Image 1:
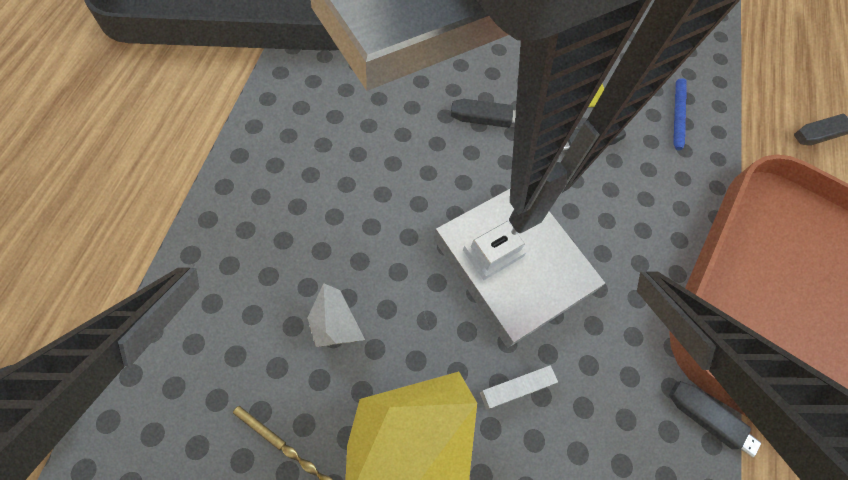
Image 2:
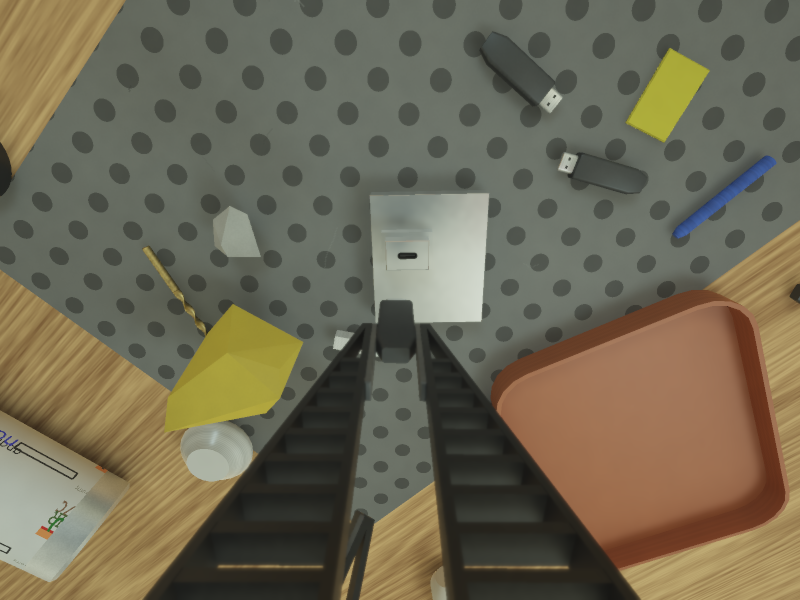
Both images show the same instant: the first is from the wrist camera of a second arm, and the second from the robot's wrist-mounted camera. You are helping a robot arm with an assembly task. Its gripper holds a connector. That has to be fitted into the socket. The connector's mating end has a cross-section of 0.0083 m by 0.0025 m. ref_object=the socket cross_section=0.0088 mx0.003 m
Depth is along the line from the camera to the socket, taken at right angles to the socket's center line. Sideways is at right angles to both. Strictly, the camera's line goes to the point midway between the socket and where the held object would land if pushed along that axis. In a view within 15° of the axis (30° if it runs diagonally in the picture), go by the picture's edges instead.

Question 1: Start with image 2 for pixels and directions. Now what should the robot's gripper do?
Shift the connector 4.5 mm to the right and 8.1 mm nearer to the camera. Then guide it straight in.
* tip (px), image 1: (520, 228)
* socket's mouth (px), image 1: (499, 241)
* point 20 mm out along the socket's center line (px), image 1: (509, 221)
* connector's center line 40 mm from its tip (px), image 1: (553, 172)
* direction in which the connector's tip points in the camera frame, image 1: [-0.08, 0.41, 0.91]
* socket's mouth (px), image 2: (407, 255)
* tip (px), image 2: (396, 301)
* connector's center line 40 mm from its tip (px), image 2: (395, 354)
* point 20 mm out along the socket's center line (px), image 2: (407, 269)
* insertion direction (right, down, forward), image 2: [0.01, -0.38, 0.93]
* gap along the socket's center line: 33.0 mm
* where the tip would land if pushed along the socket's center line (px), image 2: (397, 273)
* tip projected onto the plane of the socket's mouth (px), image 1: (501, 261)
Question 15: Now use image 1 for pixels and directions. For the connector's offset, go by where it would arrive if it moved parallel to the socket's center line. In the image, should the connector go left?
Yes
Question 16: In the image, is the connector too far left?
No
